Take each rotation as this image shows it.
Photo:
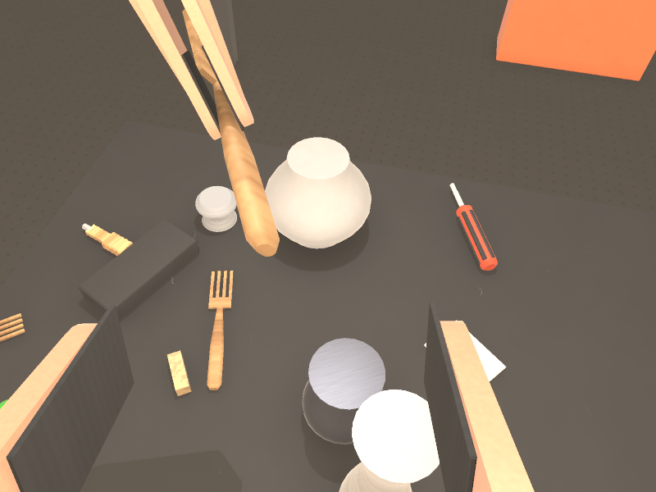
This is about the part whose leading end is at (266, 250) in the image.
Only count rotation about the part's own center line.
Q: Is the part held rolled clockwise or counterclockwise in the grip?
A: Counterclockwise
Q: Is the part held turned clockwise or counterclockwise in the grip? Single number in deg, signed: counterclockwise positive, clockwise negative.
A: 18
